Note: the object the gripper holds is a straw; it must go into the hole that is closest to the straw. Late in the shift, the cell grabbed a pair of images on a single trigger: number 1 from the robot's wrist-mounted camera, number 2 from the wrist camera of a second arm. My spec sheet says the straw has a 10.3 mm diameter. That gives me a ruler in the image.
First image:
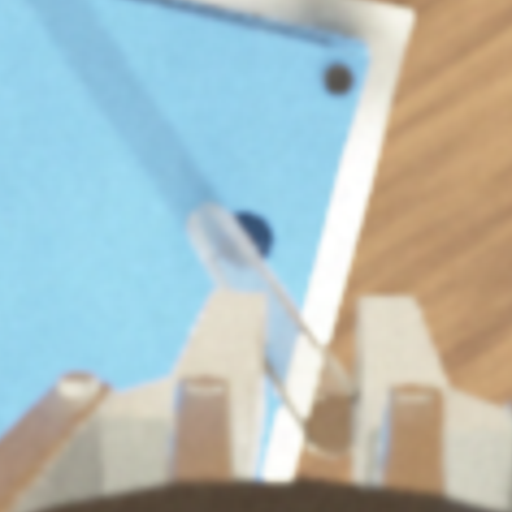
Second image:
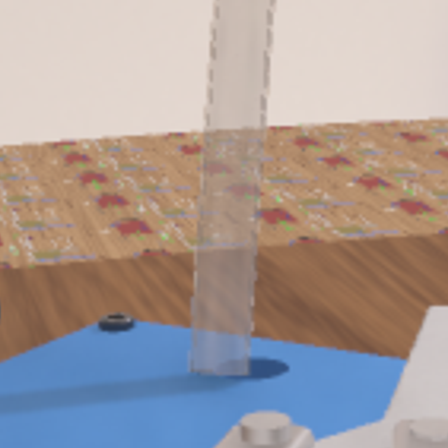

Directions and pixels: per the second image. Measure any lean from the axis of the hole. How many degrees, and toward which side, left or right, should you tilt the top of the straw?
5 degrees, left
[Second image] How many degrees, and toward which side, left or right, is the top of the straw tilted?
5 degrees, right
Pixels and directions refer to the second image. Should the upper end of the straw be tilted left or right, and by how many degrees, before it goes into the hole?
Left, 5 degrees
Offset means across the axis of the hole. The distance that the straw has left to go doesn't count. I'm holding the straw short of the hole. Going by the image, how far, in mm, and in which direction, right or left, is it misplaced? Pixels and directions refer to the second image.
5.6 mm, left
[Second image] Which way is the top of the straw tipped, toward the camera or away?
away
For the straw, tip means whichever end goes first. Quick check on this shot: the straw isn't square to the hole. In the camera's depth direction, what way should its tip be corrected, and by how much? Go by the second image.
Away from the camera, 13°
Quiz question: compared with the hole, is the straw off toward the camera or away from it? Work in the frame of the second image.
Toward it
